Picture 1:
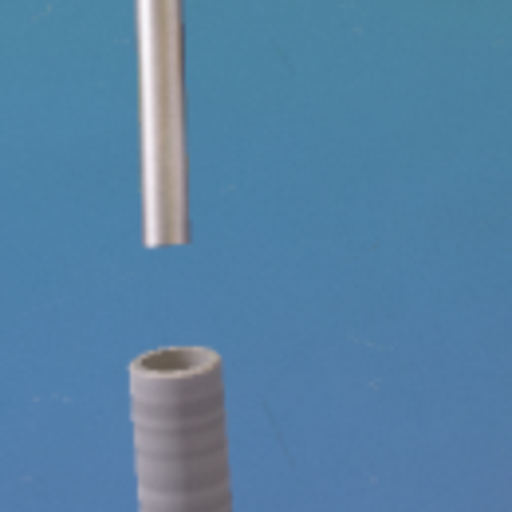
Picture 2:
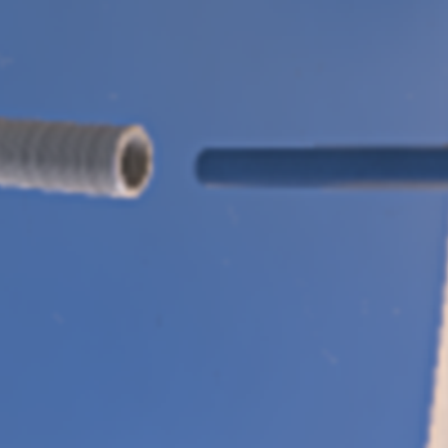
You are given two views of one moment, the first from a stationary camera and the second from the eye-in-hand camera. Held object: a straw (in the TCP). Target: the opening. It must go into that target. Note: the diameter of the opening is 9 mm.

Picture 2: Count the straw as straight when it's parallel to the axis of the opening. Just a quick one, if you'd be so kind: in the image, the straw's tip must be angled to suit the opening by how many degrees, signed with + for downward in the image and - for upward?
-3°
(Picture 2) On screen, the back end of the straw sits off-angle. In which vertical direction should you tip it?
Down
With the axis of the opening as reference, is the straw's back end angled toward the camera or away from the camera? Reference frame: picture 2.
Toward
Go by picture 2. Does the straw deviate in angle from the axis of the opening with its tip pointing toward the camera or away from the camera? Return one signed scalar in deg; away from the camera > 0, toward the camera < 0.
17
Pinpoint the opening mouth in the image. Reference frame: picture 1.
[175, 360]
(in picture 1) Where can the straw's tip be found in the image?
[166, 245]
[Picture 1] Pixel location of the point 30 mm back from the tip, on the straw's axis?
[159, 13]
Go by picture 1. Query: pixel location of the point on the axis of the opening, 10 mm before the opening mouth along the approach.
[169, 285]
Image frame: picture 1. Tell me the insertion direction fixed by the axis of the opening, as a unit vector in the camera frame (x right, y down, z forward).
[0.05, 0.99, 0.15]
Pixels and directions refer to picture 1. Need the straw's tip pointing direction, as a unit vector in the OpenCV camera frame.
[0.05, 0.99, -0.15]
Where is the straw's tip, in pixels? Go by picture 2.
[208, 167]
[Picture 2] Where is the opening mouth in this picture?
[135, 161]
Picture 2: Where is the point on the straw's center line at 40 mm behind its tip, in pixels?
[413, 167]
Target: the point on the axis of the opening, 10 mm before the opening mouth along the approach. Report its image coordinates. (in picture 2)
[188, 165]
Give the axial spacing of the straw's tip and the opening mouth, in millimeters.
14.8 mm
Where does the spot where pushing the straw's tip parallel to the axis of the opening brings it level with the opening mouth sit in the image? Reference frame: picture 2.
[128, 161]
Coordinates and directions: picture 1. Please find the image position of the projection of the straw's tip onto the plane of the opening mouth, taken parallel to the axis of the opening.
[174, 355]
